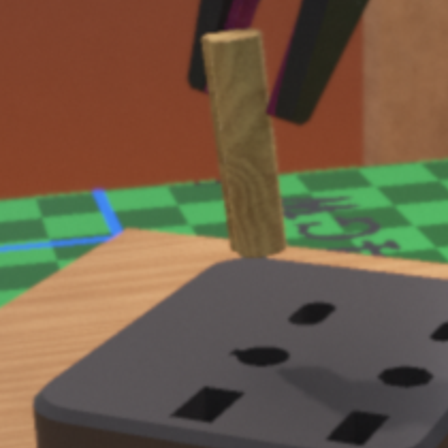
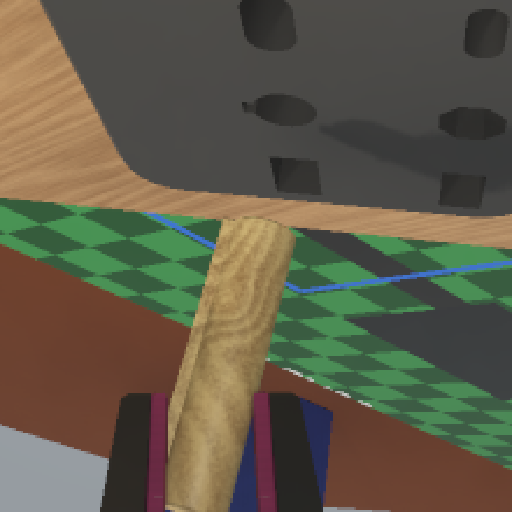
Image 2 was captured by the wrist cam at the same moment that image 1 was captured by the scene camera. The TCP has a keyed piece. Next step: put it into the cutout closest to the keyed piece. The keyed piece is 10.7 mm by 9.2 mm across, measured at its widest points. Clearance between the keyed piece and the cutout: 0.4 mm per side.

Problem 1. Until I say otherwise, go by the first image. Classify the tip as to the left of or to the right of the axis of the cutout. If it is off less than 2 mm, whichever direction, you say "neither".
neither
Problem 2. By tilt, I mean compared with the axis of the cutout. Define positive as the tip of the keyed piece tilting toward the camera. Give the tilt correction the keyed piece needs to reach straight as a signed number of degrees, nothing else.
-3
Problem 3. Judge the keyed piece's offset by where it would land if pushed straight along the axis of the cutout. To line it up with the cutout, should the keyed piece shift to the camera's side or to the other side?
the camera's side
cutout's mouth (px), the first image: [263, 356]
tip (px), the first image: [261, 250]
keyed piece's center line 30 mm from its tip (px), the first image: [240, 86]
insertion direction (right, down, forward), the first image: [0.04, 0.89, 0.45]
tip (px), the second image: [265, 229]
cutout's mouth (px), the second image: [284, 110]
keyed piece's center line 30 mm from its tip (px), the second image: [209, 441]
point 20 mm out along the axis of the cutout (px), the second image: [266, 230]
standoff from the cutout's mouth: 20.3 mm
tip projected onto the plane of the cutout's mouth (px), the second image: [283, 107]
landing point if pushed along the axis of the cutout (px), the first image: [264, 354]
